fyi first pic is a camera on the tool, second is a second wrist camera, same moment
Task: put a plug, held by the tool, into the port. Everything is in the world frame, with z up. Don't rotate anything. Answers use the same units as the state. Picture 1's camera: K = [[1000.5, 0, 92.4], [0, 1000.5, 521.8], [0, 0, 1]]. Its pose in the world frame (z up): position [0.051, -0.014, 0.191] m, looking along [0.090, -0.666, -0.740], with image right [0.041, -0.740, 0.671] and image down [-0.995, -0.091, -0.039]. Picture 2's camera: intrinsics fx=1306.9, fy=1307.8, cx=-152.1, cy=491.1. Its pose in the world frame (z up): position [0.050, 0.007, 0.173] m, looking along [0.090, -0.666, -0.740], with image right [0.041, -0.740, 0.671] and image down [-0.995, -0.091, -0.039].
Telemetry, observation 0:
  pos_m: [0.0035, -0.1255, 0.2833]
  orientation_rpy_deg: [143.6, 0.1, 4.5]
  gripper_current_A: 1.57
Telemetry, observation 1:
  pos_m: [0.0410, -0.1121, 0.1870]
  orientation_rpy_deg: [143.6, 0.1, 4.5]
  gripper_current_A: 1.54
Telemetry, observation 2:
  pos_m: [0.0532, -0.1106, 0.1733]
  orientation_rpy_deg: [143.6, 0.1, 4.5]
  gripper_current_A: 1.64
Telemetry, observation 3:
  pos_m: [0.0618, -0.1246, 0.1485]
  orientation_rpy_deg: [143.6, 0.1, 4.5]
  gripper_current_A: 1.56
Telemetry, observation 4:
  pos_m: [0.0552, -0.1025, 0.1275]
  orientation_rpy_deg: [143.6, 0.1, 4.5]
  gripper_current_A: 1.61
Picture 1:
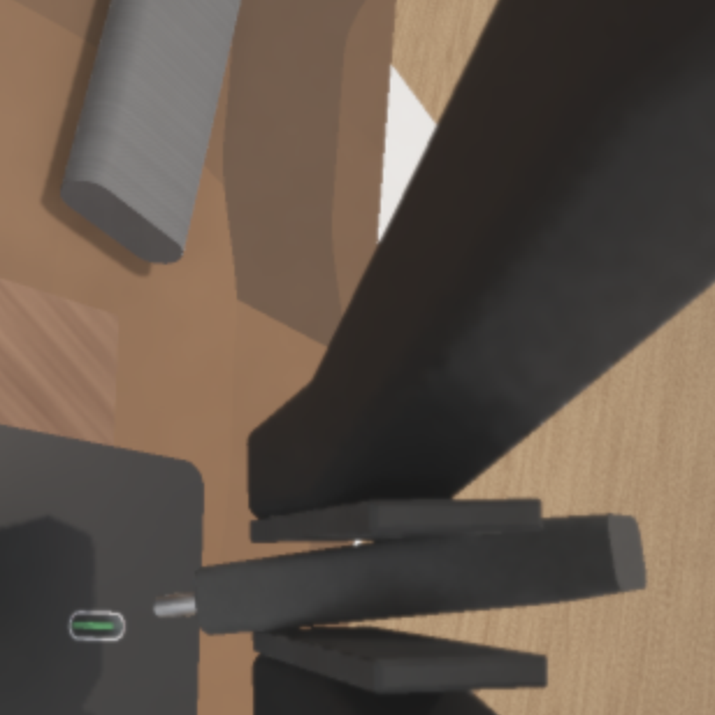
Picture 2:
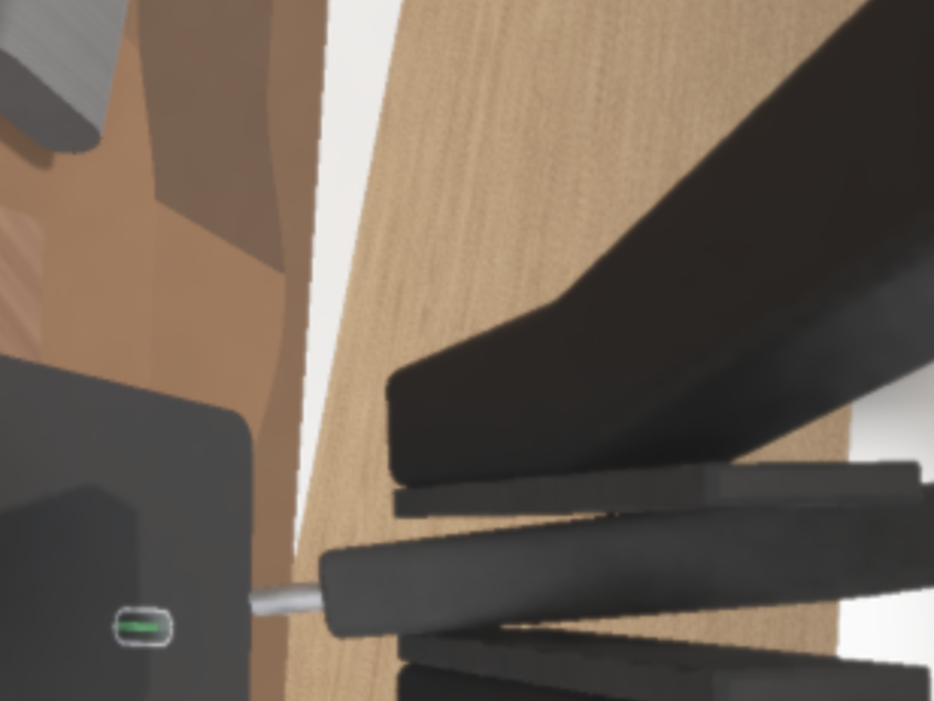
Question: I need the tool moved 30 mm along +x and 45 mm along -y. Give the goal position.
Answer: [0.0852, -0.1475, 0.1275]
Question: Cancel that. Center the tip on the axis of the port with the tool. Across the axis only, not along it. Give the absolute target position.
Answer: [0.0525, -0.1025, 0.1275]
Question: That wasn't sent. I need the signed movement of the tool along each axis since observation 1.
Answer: [0.0142, 0.0096, -0.0595]
